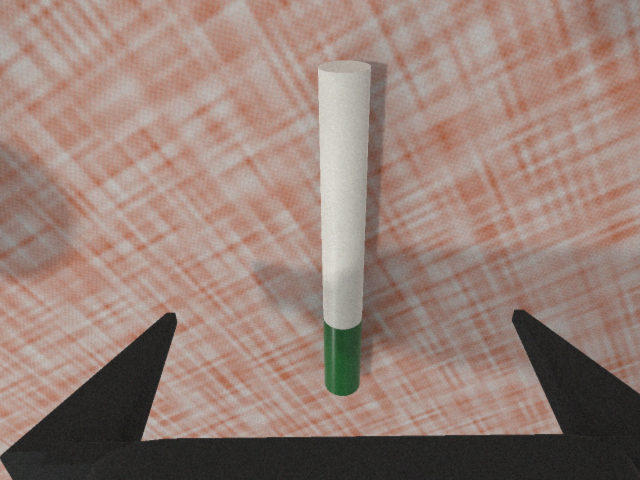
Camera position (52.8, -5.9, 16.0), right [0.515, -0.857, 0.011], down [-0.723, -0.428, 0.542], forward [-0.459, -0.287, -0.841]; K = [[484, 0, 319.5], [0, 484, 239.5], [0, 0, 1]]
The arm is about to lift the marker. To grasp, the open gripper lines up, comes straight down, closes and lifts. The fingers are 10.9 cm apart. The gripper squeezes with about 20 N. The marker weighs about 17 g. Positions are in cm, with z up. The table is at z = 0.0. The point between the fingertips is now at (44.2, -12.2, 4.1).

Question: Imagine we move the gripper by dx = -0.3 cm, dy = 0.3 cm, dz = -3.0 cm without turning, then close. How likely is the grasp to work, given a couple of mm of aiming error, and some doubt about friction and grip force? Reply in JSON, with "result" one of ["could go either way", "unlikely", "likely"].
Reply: {"result": "could go either way"}
